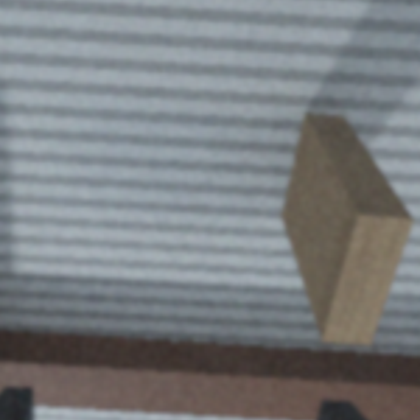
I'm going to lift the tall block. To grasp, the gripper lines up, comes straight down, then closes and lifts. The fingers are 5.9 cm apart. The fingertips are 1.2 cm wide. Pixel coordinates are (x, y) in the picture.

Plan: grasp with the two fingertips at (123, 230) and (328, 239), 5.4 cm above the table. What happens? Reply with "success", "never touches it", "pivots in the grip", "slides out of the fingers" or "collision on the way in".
collision on the way in
